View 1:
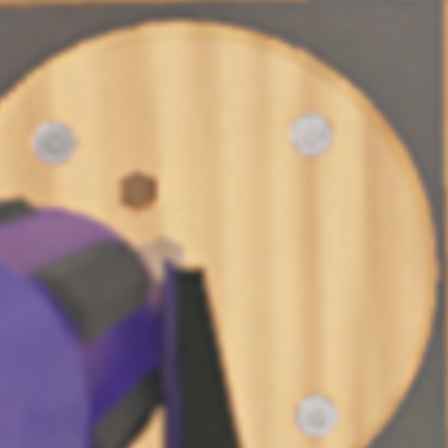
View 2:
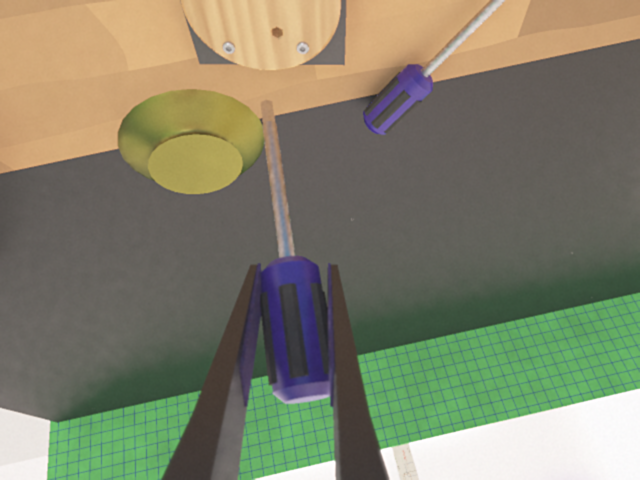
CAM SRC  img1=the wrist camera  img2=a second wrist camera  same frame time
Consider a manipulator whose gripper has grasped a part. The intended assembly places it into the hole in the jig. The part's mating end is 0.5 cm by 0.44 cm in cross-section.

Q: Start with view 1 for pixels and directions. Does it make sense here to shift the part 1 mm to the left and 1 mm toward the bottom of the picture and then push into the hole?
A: No. That move goes the wrong way. Tilt the part's tail end 11° to the right and 5° toward the bottom of the picture, pivoting on its tip. Shift the part 1 mm to the left and 1 mm toward the top of the picture. Then guide it straight in.
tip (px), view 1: [164, 258]
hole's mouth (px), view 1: [139, 192]
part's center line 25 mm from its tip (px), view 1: [128, 281]
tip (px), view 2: [266, 103]
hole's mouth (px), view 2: [277, 33]
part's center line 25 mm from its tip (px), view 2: [274, 160]
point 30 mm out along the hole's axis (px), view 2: [270, 85]
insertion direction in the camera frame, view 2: [0.04, -0.88, 0.48]
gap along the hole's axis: 41 mm
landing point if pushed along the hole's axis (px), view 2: [275, 30]
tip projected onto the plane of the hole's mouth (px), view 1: [143, 204]
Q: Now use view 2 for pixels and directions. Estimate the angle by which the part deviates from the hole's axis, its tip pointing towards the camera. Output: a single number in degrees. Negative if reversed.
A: 3
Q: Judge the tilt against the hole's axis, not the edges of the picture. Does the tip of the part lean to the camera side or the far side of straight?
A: It leans to the camera side, by 3°.
